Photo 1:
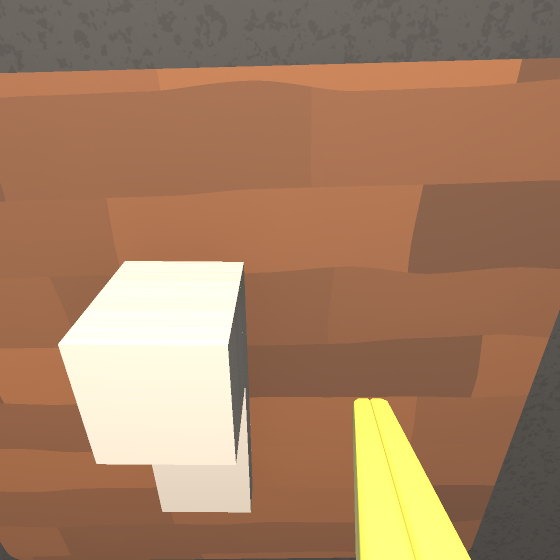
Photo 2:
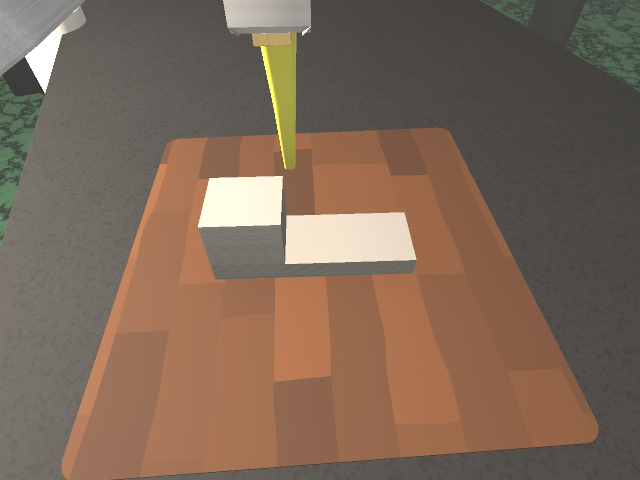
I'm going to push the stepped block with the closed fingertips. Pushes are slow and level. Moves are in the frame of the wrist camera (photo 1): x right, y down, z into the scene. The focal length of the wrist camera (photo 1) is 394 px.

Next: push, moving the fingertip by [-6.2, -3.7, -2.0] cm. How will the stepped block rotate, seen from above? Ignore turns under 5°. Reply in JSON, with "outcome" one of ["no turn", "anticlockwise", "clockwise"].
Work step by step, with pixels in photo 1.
The push goes from [369, 404] to [181, 303].
In photo 1, it goes mostly left.
The center of mass is at [186, 390]. Projected to the push's height, it's at [185, 395].
The push's line passes above the center of mass.
Pushing left, above the center of mass, turns it counterclockwise.
Answer: {"outcome": "anticlockwise"}

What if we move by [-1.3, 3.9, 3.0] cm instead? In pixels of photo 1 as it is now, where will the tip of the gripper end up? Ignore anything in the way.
[321, 473]

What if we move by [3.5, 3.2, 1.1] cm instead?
[454, 479]

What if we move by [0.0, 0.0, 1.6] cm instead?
[359, 391]
